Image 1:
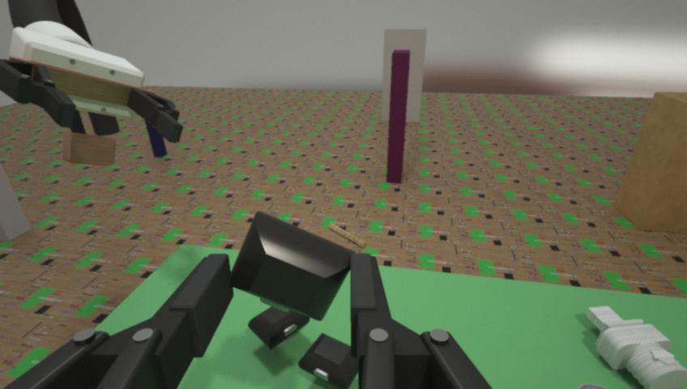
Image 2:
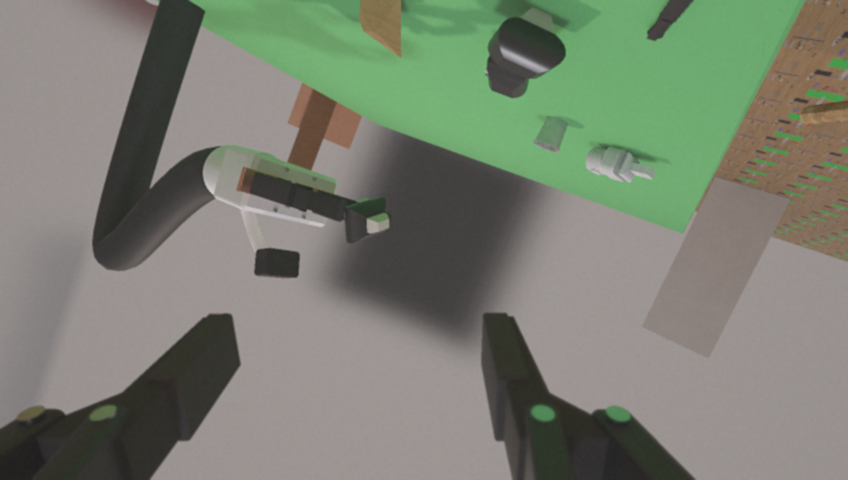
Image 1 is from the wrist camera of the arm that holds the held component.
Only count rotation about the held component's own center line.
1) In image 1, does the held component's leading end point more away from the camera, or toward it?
away
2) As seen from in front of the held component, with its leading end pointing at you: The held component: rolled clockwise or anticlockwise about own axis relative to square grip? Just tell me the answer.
anticlockwise
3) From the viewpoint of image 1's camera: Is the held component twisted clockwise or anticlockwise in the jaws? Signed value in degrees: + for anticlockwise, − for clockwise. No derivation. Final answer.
-26
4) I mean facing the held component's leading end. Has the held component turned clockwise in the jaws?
no
